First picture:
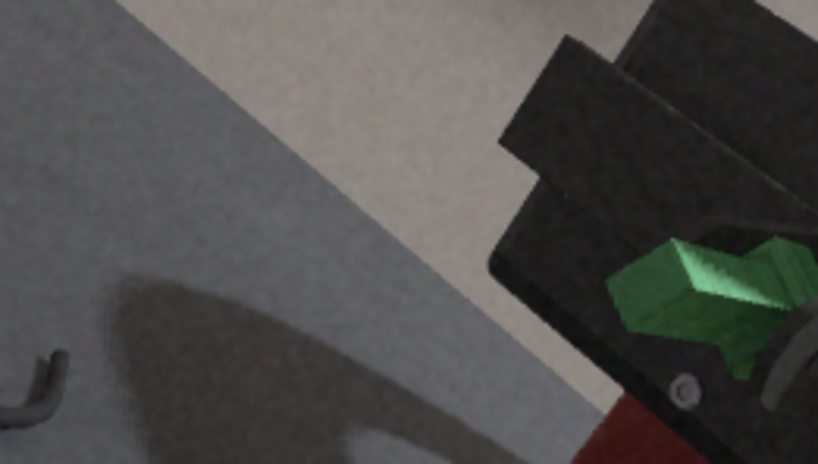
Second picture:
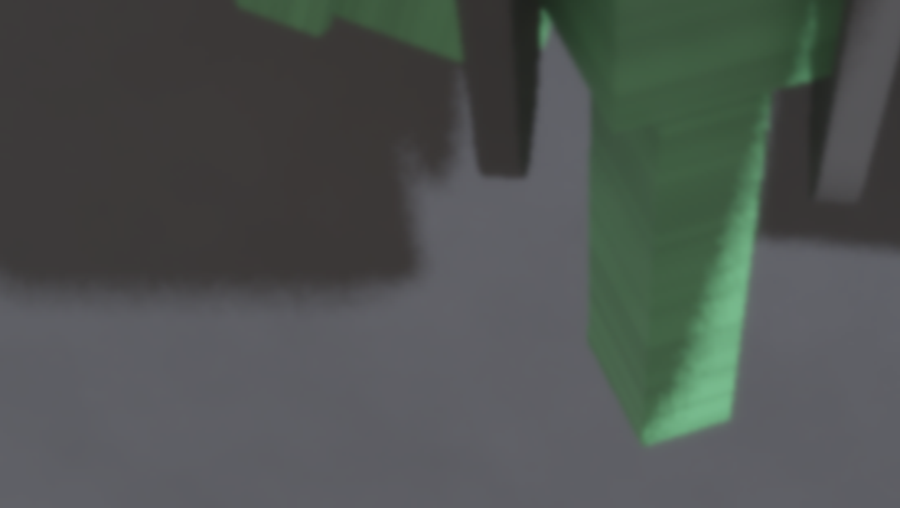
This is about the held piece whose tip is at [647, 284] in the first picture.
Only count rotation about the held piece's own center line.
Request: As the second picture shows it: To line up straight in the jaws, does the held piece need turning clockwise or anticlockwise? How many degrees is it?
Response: clockwise, 26°
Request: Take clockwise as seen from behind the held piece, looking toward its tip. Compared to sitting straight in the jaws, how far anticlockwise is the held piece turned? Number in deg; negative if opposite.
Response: 26
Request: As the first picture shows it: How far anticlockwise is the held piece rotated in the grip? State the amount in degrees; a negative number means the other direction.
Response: -26
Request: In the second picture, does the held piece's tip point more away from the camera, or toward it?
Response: away
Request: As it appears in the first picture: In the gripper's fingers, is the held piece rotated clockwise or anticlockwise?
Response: clockwise
